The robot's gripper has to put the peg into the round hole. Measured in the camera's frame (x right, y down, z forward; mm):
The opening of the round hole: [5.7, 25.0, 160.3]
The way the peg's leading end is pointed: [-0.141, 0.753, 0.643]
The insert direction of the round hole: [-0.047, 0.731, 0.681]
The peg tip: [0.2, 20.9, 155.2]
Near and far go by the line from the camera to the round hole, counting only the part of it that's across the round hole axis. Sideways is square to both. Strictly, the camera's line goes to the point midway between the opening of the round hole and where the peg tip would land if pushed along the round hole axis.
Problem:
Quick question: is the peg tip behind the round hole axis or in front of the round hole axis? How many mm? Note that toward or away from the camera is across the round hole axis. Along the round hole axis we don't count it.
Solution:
In front, 1 mm
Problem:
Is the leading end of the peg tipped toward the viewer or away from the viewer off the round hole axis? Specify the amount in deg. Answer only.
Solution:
Toward, 3 degrees
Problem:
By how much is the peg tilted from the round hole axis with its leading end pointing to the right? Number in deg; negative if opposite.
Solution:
-5
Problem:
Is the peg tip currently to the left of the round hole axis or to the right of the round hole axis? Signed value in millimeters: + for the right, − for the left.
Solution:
-6
